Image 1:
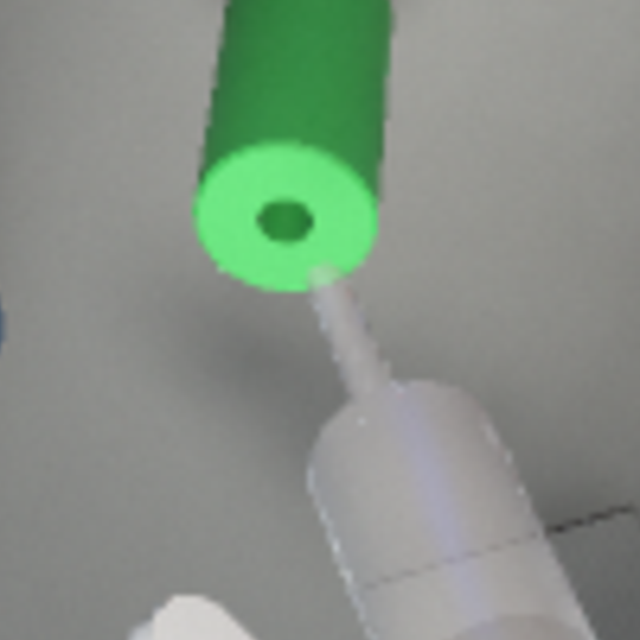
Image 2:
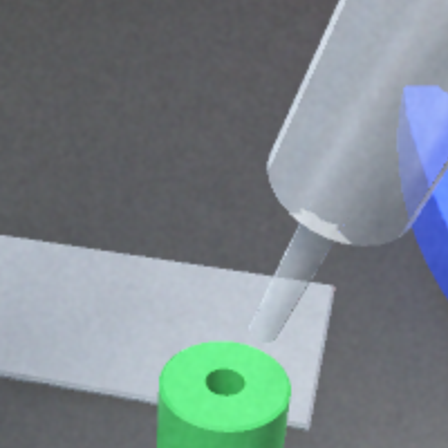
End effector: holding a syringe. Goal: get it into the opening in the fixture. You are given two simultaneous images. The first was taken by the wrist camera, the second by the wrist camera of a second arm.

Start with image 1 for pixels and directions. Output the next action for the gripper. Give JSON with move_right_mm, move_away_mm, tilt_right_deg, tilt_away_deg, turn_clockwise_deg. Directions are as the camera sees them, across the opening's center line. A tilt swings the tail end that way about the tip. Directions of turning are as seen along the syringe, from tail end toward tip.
{"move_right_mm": -3.5, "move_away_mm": 1.5, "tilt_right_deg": -18, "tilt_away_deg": 2, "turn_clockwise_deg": 0}
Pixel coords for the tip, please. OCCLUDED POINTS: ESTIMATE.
[324, 279]
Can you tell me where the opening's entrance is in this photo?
[285, 221]
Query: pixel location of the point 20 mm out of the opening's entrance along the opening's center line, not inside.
[266, 379]
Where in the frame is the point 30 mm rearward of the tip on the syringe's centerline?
[434, 532]
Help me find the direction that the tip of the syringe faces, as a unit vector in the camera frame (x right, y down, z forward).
[-0.31, -0.65, 0.70]
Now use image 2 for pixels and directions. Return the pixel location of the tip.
[263, 330]
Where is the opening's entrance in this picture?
[225, 382]
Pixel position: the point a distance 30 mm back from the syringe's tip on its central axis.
[381, 114]
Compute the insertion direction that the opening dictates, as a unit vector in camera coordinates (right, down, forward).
[-0.01, 0.73, 0.68]
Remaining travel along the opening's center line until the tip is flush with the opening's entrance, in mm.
8.9 mm
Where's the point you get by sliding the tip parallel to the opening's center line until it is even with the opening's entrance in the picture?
[256, 393]
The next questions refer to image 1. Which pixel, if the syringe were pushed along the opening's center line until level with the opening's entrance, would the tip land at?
[330, 211]
